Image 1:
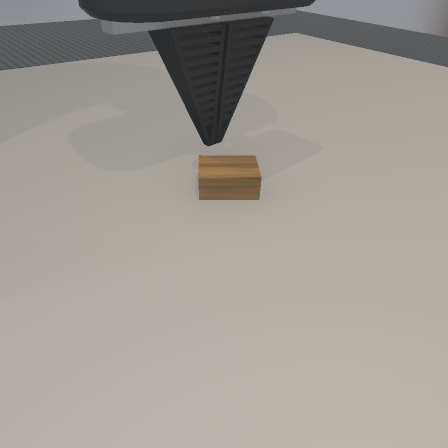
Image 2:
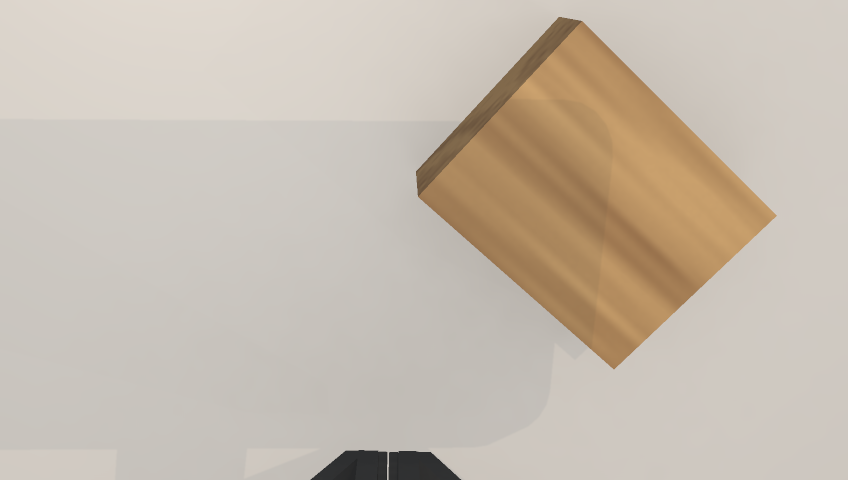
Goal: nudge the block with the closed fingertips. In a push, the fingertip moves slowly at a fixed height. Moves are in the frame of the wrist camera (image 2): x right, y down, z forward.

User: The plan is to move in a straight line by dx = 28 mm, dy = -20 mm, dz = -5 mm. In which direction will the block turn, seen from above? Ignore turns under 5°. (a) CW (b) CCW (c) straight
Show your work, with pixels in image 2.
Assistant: The push goes from [387, 465] to [614, 311].
In image 2, it goes mostly right.
The center of mass is at [586, 192].
The push's line passes below the center of mass.
Pushing right, below the center of mass, turns it counterclockwise.
Answer: b

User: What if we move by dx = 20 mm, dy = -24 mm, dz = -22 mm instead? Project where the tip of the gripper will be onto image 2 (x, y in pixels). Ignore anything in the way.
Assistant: [575, 284]
